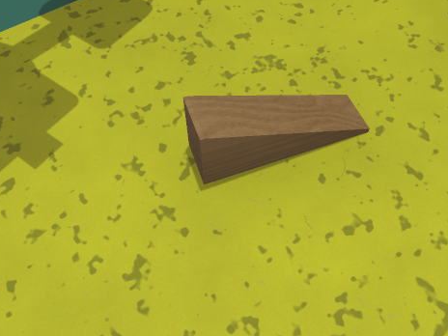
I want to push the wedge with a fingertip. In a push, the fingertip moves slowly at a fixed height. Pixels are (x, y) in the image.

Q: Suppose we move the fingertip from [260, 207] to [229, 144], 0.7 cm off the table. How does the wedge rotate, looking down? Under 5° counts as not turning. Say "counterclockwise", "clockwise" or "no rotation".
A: clockwise
